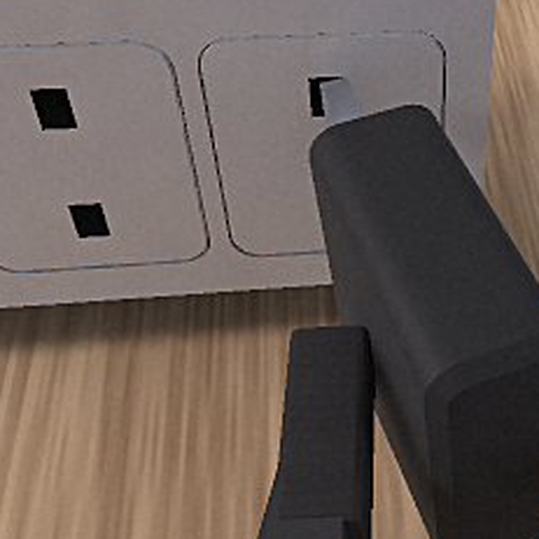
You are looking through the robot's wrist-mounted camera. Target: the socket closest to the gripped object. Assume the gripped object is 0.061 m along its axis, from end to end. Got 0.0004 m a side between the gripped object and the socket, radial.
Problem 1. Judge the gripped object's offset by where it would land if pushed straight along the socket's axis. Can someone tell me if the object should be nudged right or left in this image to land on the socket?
It should be nudged left.

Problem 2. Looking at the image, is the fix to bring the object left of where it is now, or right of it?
The fix is to bring it left.

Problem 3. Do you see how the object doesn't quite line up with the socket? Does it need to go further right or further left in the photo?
It needs to go further left.

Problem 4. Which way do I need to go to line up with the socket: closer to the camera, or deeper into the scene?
Deeper into the scene.

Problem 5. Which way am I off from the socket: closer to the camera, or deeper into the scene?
Closer to the camera.

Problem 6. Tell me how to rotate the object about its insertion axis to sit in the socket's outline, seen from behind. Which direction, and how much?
Clockwise, 4 degrees

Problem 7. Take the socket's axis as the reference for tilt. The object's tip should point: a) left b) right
b

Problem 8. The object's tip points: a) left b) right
a
